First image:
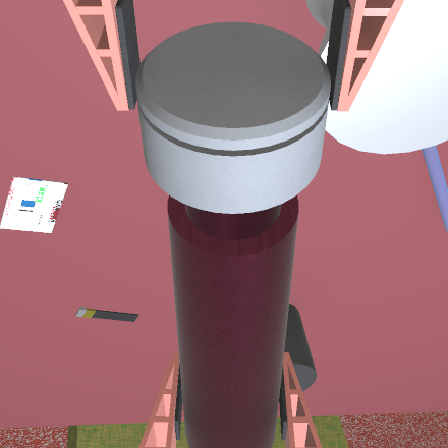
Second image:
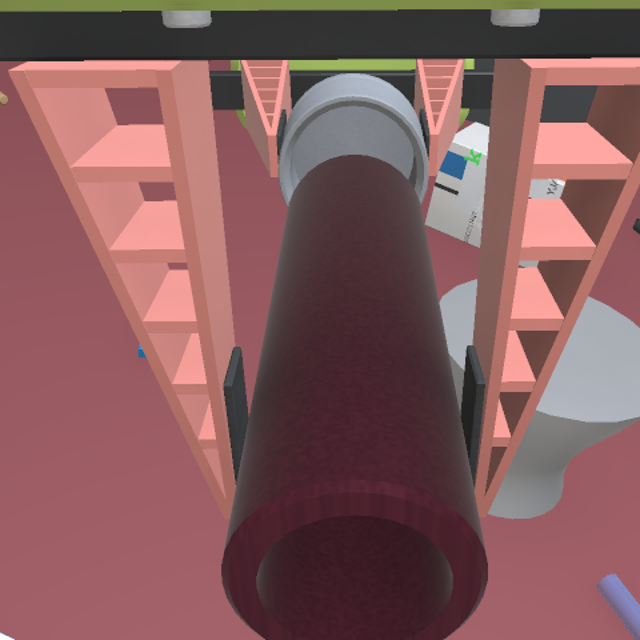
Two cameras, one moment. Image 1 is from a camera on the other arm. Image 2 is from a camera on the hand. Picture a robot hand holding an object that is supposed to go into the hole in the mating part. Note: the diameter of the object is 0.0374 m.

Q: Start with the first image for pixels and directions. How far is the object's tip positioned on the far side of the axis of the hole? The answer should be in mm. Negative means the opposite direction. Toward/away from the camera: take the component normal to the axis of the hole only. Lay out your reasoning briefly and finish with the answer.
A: The first image: leading end at (233, 202), hole at (232, 145)
The second image: leading end at (354, 225), hole at (353, 176)
Let g be the gap along the axis, d the offset away from the first image's camera, and s the offset to the right in the first image
s ≈ 0.2 mm
In the first image it looks 15.9 mm out along the axis: 0.73 g - 0.68 d = 15.9
In the second image it looks 12.5 mm out along the axis: 0.34 g + 0.94 d = 12.5
Solving: g = 25.6 mm, d = 4.1 mm
Answer: 4.1
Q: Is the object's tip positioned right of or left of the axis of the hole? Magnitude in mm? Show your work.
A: Leading end at (233, 202), hole at (232, 145)
Gap along the axis ≈ 25.5 mm
Pushed straight in, it lands at (233, 135)
Its miss has a component of 0.7 px right
Scale that way ≈ 3.91 px/mm
Offset = 0.7 / 3.91 = 0.2 mm
Answer: right, 0.2 mm
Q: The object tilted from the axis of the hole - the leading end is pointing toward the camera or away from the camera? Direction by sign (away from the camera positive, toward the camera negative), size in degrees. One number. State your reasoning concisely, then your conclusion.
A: Leading end at (233, 202)
50 mm back along its center line: (231, 307)
If it were straight, that would be at (232, 302)
The difference has a component of 4.9 px toward the camera
At about 2.71 px/mm, that's 4.9 / 2.71 = 1.8 mm
Its tail end leans asin(1.8 / 50) = 2° that way, so its leading end points away from the camera
Answer: 2
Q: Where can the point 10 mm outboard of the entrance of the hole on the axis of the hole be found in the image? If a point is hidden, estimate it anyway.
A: (232, 173)
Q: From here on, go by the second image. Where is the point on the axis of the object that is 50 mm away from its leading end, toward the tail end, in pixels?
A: (354, 311)
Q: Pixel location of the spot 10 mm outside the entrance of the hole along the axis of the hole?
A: (353, 189)
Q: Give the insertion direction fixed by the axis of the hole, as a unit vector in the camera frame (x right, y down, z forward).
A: [-0.01, -0.67, 0.74]
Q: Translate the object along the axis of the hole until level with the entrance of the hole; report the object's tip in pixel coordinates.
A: (354, 190)
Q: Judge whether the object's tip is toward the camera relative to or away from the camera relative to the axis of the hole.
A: away
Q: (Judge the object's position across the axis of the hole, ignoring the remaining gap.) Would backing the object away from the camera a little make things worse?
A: Yes
